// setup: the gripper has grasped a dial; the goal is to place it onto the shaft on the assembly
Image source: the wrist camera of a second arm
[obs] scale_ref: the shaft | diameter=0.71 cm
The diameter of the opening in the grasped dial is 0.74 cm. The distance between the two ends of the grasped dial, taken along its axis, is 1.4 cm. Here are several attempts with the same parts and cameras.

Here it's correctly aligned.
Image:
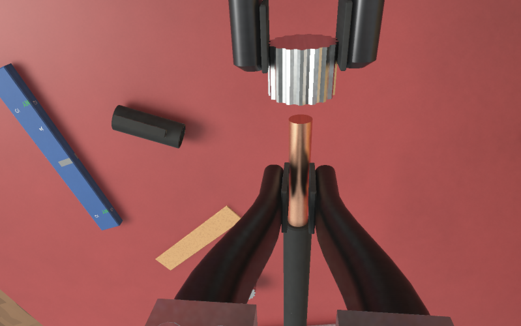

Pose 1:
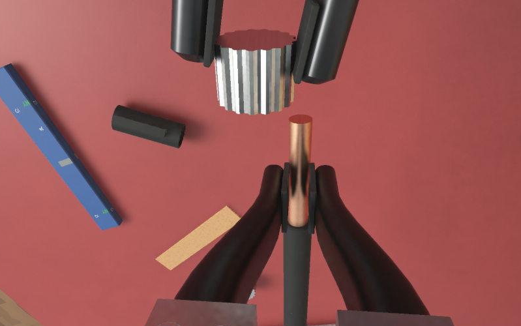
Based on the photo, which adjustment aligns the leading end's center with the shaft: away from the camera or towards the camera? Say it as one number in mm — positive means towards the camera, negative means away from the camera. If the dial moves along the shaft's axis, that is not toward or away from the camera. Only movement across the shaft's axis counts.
-15
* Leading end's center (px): (255,98)
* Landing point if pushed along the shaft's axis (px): (257,142)

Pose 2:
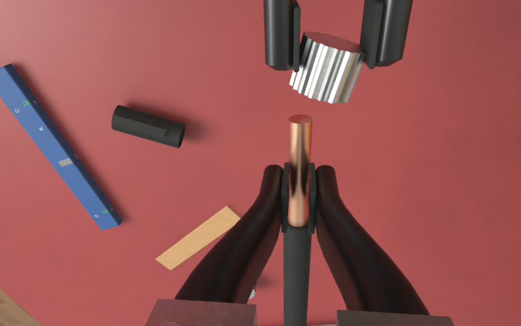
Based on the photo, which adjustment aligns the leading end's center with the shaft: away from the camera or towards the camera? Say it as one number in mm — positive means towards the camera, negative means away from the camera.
6
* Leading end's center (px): (319,90)
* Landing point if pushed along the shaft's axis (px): (318,111)

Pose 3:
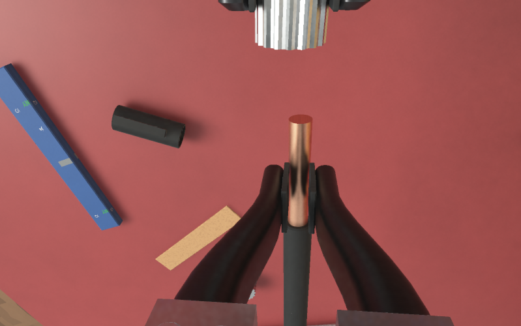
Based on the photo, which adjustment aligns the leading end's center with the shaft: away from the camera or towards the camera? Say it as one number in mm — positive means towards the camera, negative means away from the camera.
2
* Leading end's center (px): (290,41)
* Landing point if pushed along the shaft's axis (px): (289,117)

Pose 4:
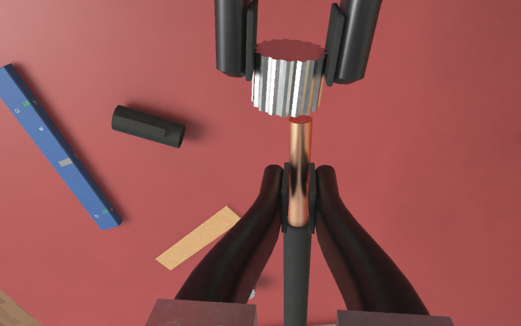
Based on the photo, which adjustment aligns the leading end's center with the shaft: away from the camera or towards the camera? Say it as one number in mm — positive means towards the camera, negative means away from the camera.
-5
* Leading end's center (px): (285,102)
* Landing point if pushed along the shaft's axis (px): (285,126)

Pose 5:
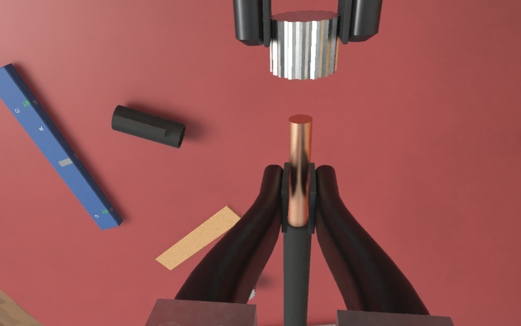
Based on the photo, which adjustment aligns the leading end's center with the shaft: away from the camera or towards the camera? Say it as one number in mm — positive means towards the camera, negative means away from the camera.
4
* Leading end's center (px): (303,69)
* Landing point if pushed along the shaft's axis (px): (301,113)

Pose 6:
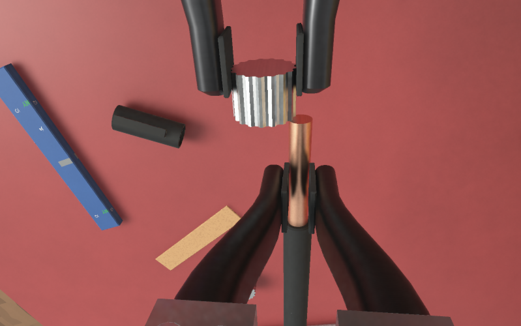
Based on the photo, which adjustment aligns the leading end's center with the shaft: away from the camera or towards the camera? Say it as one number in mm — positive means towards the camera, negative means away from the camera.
1
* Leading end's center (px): (264,114)
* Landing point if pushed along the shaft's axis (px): (264,118)

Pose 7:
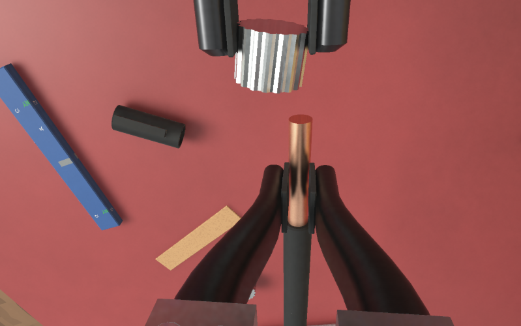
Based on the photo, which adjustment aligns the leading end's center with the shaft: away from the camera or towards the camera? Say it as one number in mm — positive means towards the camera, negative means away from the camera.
-2
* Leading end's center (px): (268,81)
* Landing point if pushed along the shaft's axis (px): (269,122)
